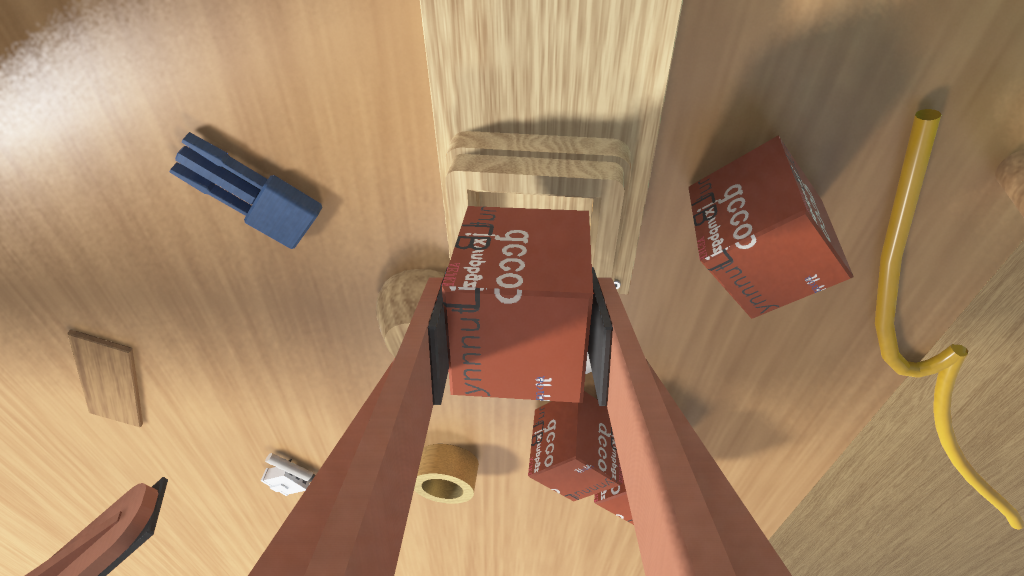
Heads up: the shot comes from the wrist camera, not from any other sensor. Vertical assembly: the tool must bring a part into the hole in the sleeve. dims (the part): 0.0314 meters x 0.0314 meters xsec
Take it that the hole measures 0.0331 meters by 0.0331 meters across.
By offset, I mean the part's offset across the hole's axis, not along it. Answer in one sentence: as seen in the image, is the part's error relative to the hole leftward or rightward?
Its error is leftward.
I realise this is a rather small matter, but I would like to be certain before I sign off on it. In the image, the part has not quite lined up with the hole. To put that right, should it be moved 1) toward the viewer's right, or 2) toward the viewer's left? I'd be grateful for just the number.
1
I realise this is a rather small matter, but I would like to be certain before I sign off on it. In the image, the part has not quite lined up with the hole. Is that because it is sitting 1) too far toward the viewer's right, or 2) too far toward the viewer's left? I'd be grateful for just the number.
2
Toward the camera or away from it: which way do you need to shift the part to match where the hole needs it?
Away
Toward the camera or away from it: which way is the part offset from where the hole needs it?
Toward
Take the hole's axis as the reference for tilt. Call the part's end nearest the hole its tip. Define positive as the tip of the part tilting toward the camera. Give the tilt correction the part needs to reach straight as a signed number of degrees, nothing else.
11
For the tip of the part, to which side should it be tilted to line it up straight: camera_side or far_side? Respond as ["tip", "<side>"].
["tip", "camera_side"]
